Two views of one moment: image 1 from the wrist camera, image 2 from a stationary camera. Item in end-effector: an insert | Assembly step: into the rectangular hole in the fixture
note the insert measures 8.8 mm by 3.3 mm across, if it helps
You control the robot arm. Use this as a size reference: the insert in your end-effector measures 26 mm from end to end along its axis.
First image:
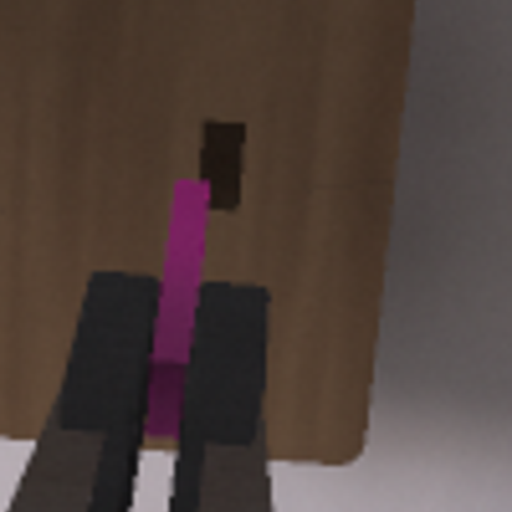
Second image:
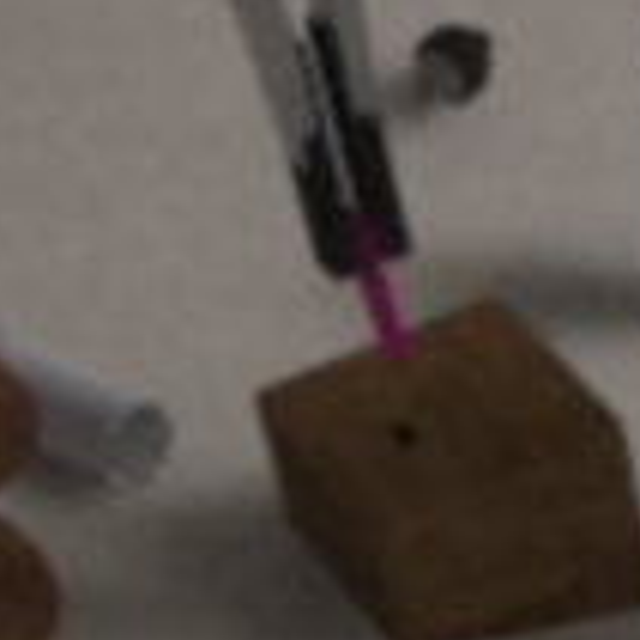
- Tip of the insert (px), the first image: [190, 217]
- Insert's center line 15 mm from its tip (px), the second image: [369, 272]
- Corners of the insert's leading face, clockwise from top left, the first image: [176, 179], [210, 182], [203, 255], [170, 252]
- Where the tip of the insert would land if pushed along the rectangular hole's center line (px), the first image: [200, 150]
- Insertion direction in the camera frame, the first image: [0.02, -0.38, 0.93]
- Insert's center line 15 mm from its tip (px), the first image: [177, 316]
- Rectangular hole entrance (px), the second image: [403, 434]
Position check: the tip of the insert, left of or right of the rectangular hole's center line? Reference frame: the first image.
Left
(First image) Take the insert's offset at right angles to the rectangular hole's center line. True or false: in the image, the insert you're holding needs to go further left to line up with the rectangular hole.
False
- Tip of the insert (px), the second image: [395, 350]
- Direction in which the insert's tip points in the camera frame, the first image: [0.03, -0.58, 0.81]
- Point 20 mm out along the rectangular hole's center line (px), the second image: [378, 340]
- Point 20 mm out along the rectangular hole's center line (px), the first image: [210, 245]
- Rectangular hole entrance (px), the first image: [221, 166]
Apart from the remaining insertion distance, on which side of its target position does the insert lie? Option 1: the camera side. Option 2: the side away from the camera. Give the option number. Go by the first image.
1
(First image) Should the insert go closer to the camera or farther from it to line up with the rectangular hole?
Farther
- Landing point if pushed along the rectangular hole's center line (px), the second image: [417, 434]
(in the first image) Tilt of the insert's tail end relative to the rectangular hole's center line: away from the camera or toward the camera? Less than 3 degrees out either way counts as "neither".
Away
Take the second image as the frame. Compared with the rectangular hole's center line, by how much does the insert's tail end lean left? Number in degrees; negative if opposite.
+4
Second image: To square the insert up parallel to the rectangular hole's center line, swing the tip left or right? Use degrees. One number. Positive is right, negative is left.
-4
